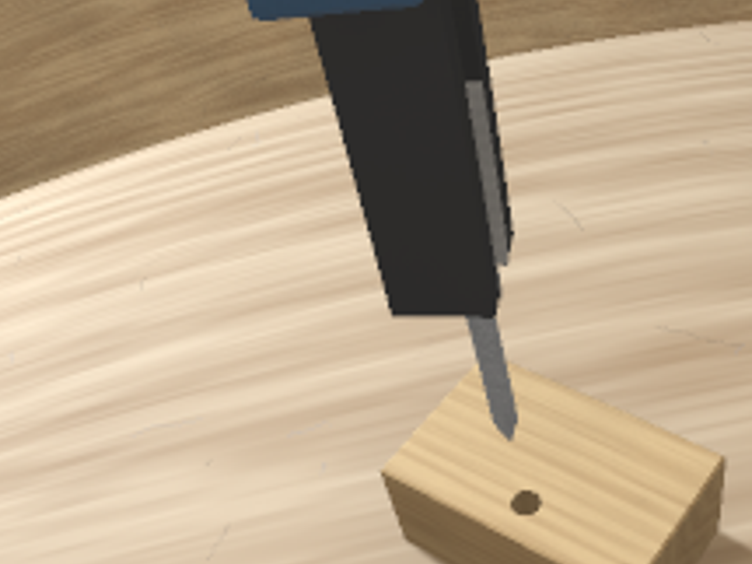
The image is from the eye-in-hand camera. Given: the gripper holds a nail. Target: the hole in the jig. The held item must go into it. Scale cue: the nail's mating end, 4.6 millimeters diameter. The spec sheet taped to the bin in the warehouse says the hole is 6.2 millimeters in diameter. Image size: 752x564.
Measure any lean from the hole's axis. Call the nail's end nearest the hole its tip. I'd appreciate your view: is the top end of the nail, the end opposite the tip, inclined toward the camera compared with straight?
Yes
